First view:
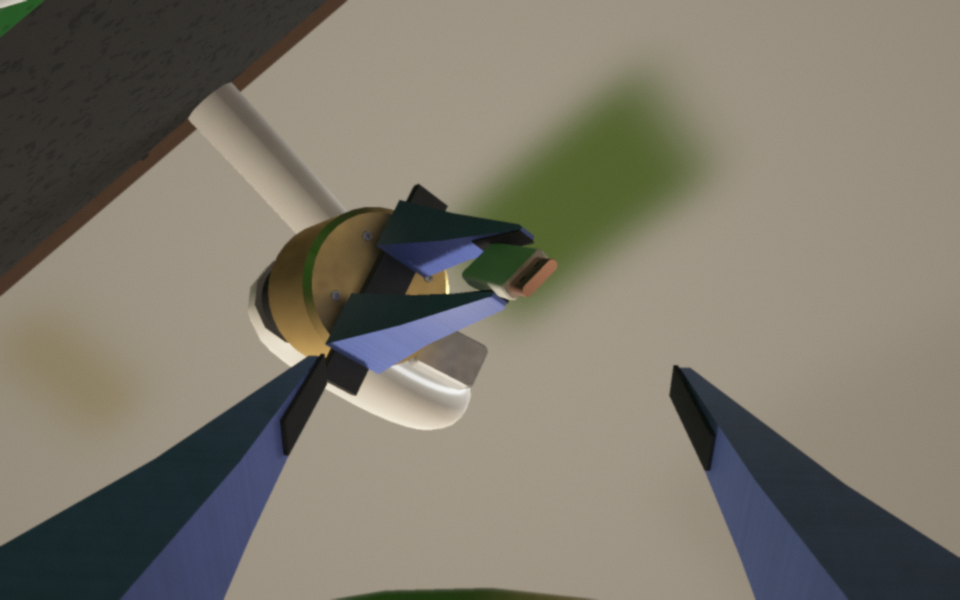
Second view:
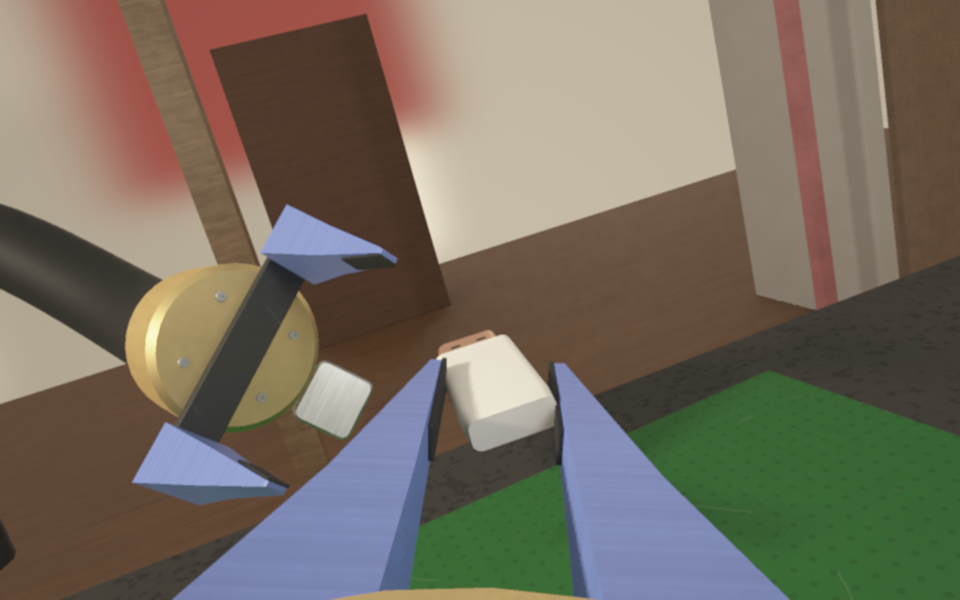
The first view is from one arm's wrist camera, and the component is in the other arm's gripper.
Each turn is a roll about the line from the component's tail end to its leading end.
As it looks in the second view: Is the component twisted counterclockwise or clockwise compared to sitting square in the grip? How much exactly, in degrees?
15.3° counterclockwise
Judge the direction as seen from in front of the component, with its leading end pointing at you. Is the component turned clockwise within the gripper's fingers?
yes
